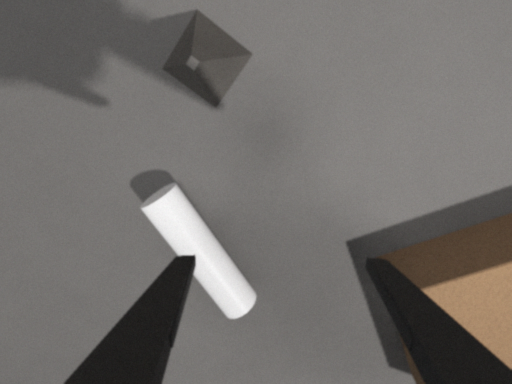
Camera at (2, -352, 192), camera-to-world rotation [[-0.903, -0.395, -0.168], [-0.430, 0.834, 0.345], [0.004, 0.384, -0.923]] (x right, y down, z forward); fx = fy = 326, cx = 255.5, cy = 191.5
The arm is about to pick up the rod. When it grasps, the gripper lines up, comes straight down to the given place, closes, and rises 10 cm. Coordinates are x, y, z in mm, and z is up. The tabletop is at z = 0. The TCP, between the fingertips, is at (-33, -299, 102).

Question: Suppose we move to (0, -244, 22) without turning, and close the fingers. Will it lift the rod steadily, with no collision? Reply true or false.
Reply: false
